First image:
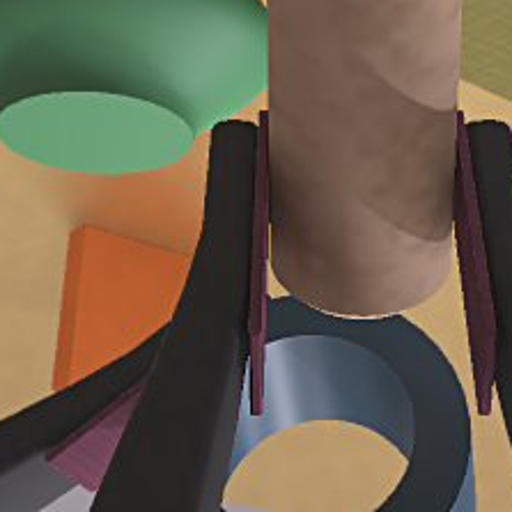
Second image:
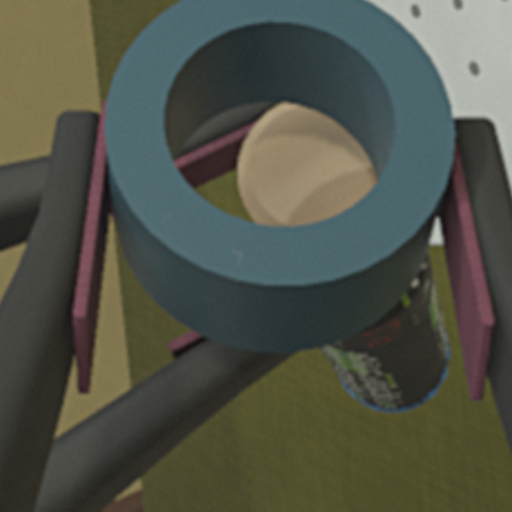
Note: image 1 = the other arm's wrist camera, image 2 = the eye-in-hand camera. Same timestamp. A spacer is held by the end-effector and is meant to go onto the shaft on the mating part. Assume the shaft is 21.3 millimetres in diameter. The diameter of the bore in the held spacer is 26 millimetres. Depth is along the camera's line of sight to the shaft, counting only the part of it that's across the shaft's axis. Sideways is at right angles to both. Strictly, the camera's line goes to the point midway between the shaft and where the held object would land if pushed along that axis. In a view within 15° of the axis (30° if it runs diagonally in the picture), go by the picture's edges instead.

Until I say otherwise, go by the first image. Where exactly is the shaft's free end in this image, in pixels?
(360, 270)
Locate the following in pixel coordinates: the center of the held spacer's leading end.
(304, 429)
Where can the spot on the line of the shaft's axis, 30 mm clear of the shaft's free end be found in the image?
(356, 469)
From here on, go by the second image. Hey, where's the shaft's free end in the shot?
(312, 166)
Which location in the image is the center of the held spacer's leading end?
(273, 195)
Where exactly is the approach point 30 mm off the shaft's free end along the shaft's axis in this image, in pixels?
(281, 93)
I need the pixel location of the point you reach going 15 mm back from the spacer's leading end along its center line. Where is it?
(278, 133)
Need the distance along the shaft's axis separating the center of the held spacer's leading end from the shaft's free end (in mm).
18 mm
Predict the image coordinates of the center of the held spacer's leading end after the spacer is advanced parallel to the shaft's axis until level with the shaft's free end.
(293, 230)
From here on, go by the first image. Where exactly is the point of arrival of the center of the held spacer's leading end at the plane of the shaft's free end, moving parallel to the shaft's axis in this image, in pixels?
(304, 305)
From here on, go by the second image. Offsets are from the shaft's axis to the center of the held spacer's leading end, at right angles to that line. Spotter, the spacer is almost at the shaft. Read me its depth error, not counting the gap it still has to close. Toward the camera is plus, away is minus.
+7 mm
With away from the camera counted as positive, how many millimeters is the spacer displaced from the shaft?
-7 mm
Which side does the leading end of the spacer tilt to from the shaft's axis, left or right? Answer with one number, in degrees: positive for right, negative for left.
-14
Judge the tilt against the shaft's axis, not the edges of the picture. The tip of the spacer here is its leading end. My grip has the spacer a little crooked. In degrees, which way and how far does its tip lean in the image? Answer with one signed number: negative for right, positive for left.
14°
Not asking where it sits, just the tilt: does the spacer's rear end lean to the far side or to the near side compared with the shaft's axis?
Far side
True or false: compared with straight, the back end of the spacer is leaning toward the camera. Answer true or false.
false
